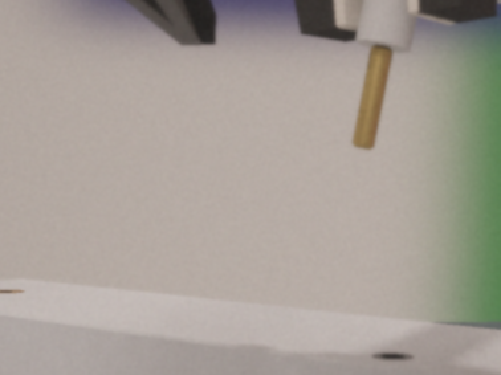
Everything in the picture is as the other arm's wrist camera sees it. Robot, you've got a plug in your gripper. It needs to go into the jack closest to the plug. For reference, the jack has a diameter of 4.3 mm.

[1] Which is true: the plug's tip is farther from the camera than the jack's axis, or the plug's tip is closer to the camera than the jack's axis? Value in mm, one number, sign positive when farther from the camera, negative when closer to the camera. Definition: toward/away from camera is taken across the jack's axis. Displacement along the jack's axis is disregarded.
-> -0.2
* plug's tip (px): (362,148)
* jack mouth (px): (392,356)
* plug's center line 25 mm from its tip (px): (390,6)
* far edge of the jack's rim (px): (392,354)
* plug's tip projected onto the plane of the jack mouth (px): (358,356)
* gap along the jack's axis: 36.5 mm
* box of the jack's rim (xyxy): [380, 354, 404, 358]
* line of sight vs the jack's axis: 79 degrees
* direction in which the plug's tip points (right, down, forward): [-0.20, 0.98, 0.06]
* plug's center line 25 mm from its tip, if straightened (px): (364,3)
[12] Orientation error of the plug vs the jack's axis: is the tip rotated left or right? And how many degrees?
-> left, 10 degrees
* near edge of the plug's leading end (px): (362,148)
